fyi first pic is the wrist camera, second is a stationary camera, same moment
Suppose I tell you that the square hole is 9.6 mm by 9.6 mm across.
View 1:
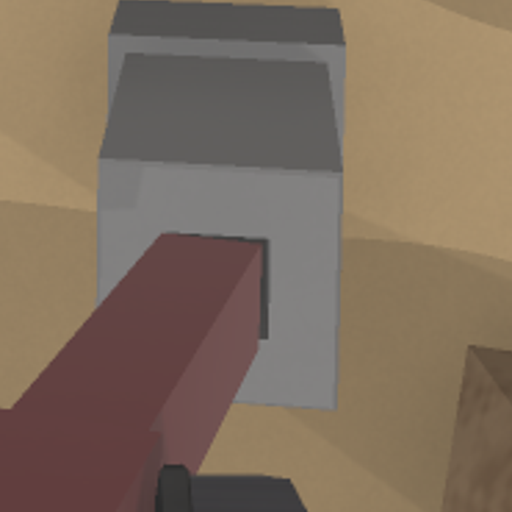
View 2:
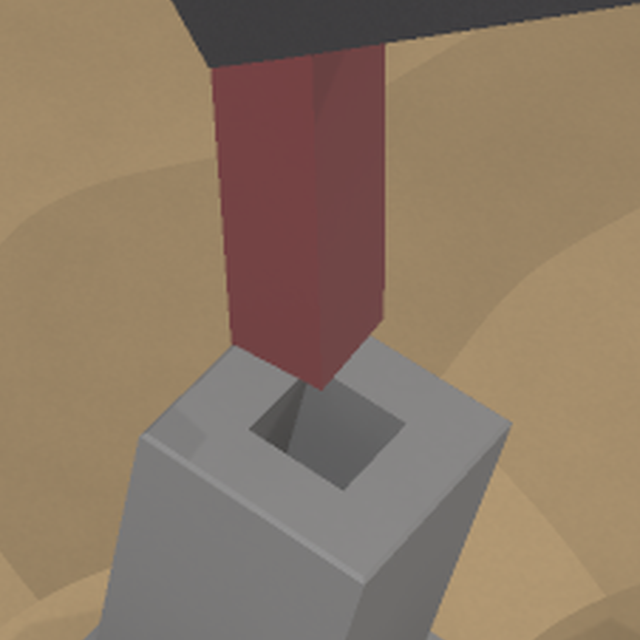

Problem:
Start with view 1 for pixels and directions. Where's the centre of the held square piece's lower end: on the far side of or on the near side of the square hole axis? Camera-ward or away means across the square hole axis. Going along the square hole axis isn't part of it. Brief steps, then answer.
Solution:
View 1: leading end at (210, 289), square hole at (217, 285)
View 2: leading end at (307, 333), square hole at (327, 426)
Let g be the gap along the axis, d the offset away from view 1's camera, and s the offset to the right in view 1
s ≈ -0.6 mm
In view 1 it looks 0.3 mm out along the axis: 0.4 g + 0.92 d = 0.3
In view 2 it looks 6.8 mm out along the axis: 0.64 g - 0.3 d + 0.7 s = 6.8
Solving: g = 9.5 mm, d = -3.8 mm
=> near side

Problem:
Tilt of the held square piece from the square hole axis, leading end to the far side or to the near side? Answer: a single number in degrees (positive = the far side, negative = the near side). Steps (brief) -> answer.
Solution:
Leading end at (210, 289)
30 mm back along its center line: (133, 406)
If it were straight, that would be at (199, 472)
The difference has a component of 53.6 px to the near side
At about 13.86 px/mm, that's 53.6 / 13.86 = 3.9 mm
Its rear end leans asin(3.9 / 30) = 7° that way, so its leading end points to the far side
=> 7

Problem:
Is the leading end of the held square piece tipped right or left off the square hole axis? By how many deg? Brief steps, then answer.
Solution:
Leading end at (210, 289)
30 mm back along its center line: (133, 406)
If it were straight, that would be at (199, 472)
The difference has a component of 69.6 px left
At about 14.48 px/mm, that's 69.6 / 14.48 = 4.8 mm
Its rear end leans asin(4.8 / 30) = 9° that way, so its leading end points right
=> right, 9 degrees
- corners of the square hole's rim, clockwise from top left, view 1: (166, 232), (270, 238), (268, 339), (164, 332)
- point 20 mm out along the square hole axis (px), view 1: (211, 390)
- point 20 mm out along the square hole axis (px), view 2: (376, 267)
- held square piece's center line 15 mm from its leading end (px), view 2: (303, 213)
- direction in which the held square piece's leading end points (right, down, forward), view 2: [0.19, 0.58, 0.79]
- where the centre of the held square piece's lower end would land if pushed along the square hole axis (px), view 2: (287, 405)
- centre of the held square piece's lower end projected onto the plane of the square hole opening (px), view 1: (212, 245)

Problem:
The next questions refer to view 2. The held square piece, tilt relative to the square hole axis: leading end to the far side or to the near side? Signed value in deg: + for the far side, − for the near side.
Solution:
5

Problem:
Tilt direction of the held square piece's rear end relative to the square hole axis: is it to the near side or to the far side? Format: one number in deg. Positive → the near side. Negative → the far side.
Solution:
5
